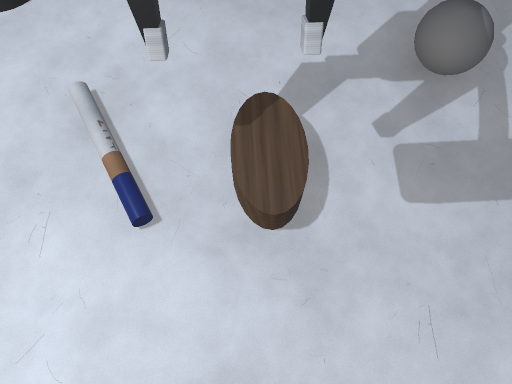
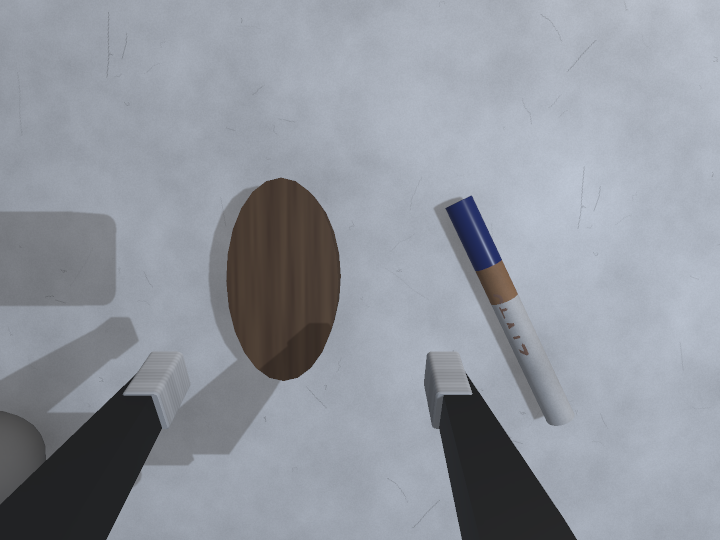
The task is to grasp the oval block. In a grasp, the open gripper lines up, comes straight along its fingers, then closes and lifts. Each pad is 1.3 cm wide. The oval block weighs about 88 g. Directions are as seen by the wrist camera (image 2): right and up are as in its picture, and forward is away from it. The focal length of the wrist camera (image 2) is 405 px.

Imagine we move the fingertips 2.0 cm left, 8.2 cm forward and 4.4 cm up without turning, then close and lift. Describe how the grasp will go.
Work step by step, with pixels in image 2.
Open fingertips: (214, 249) and (363, 249)
Their height above the table: 2.2 cm
Way in: clear.
The fingers overlap it by 1.3 cm from their tips.
Width at the pads: 5.6 cm
Once gripped, the pads press on it about 5° from head-on.
Weight: about 88 g
Center of mass: (287, 278)
The pads can hold that.
Answer: It's held firmly, and lifts cleanly.

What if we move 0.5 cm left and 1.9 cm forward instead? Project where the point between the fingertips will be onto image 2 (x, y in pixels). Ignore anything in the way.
(299, 356)

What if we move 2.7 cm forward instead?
(315, 352)
